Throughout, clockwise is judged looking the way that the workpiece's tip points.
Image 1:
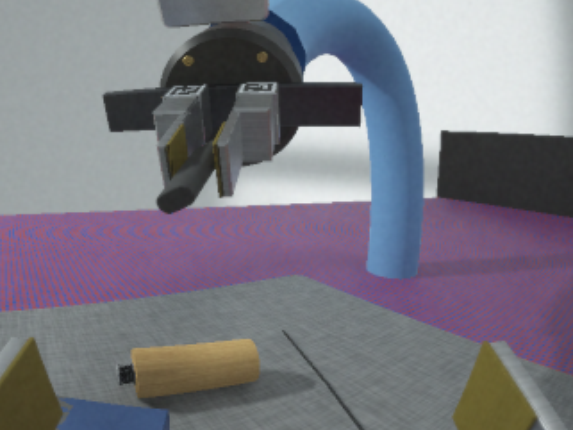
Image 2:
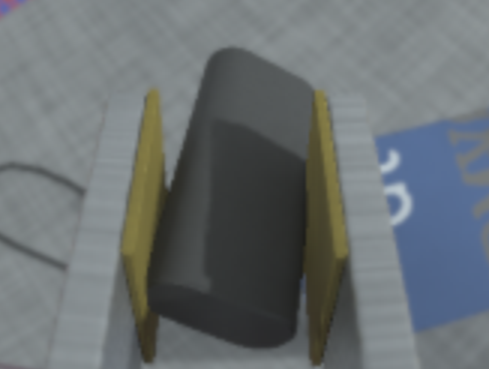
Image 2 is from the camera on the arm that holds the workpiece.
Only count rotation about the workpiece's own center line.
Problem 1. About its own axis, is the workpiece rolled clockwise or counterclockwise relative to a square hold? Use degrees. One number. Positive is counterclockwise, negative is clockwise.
-29.4

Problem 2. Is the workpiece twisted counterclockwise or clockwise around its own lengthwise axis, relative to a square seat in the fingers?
Clockwise
